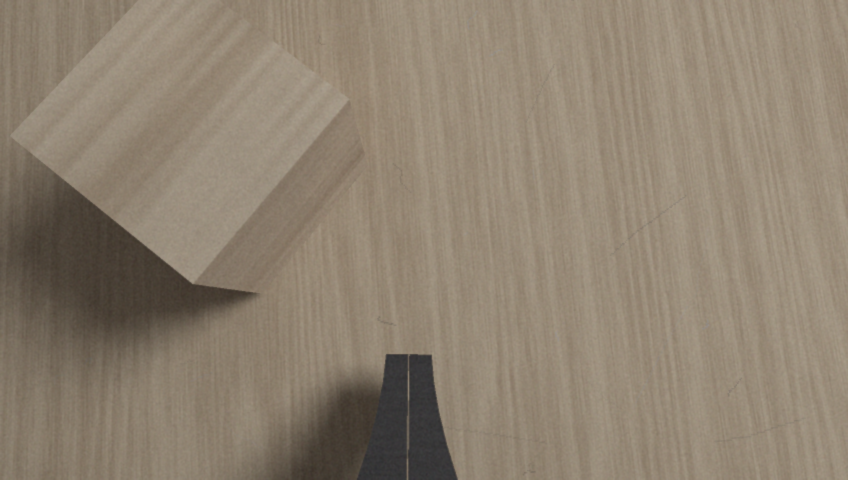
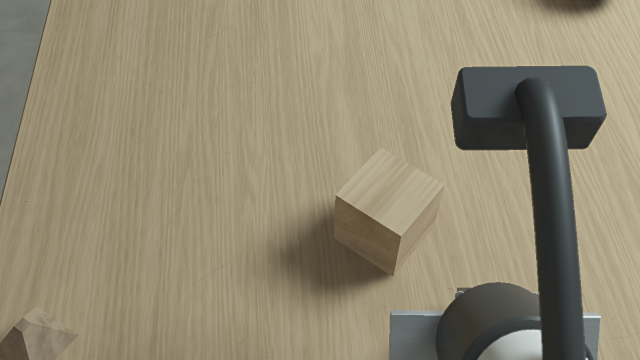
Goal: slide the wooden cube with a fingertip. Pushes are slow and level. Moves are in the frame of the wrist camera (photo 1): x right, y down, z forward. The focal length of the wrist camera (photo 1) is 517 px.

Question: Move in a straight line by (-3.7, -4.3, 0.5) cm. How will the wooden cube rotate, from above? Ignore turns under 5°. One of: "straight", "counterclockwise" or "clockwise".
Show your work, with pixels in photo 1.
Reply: The push goes from (408, 369) to (262, 191).
In photo 1, it goes mostly up.
The center of mass is at (224, 153). Projected to the push's height, it's at (241, 168).
The push's line passes through the center of mass.
Pushing up, through the center of mass, slides it with almost no turn.
Answer: straight

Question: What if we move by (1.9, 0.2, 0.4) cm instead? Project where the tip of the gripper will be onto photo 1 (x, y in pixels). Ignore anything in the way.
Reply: (486, 374)

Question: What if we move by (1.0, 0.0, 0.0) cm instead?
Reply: (450, 369)
